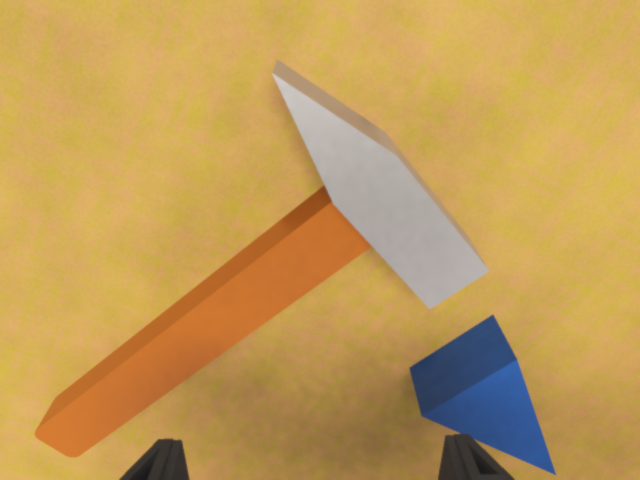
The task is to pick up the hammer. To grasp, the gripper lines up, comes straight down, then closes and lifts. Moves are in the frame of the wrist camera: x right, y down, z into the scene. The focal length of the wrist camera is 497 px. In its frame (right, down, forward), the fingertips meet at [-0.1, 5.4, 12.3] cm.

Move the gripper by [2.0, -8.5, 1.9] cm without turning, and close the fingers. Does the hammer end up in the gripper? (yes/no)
yes
